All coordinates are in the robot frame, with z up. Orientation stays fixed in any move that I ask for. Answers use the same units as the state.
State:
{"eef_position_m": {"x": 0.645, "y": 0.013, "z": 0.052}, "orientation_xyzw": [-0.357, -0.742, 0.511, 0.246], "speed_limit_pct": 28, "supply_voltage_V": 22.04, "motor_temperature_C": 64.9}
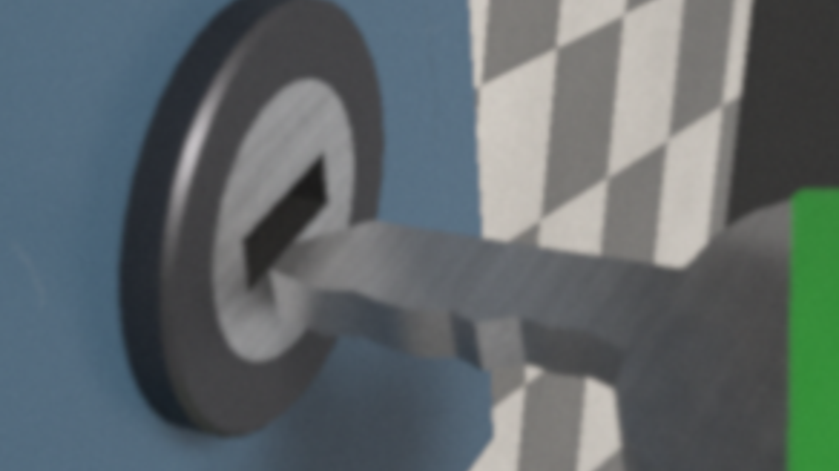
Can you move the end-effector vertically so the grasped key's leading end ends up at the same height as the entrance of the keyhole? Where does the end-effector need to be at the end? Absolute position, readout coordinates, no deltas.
{"x": 0.645, "y": 0.013, "z": 0.052}
